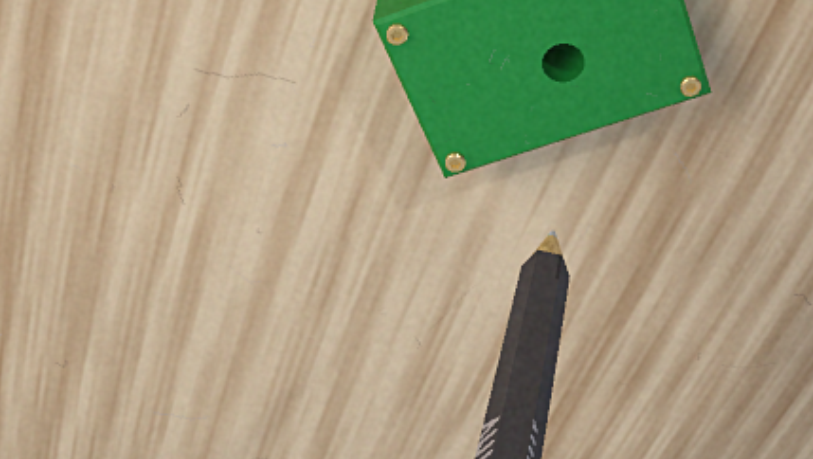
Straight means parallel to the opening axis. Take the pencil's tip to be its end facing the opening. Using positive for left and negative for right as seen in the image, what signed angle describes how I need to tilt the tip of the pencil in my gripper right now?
7.4°

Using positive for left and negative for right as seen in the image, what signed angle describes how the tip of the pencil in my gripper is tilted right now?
-7.4°

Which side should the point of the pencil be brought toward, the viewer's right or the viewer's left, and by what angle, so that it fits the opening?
The viewer's left, 7.4°

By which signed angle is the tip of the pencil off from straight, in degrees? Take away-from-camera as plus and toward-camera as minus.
+8.9°

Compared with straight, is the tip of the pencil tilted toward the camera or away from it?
The tip is tilted 8.9° away from the camera.

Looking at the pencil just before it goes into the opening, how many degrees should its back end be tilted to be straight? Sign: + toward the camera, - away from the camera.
-8.9°

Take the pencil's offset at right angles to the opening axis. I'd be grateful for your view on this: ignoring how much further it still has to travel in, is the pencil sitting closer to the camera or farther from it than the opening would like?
farther

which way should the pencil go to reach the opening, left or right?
right
